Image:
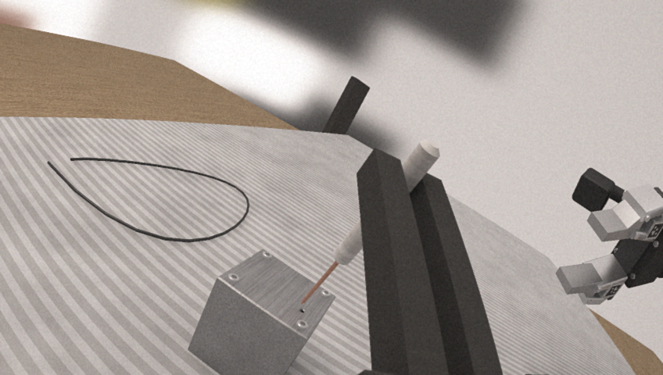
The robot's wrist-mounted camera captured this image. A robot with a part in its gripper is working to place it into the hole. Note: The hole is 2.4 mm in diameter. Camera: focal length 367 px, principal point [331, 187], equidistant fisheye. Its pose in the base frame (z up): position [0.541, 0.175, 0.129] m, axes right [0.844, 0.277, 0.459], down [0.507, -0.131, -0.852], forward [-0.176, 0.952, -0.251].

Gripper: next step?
Swing the part's top 7° left and 19° away from the camera, pivoting on its lower end. Shift the part 2.0 mm right and 3.3 mm toward the camera. Then push it straight in.
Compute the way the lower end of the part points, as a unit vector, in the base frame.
[-0.14, 0.30, -0.94]
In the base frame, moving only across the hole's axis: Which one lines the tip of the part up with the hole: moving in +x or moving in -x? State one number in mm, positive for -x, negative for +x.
-2.3
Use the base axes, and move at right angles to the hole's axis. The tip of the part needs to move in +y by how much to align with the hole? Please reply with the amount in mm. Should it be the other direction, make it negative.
-3.1
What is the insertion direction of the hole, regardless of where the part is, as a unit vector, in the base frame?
[0.00, 0.00, -1.00]
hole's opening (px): [302, 310]
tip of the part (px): [301, 304]
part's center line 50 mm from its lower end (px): [354, 241]
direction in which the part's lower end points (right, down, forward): [-0.47, 0.69, 0.55]
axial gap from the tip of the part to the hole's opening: 0.8 mm
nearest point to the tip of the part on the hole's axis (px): [302, 309]
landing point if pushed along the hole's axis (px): [300, 305]
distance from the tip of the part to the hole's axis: 3.9 mm
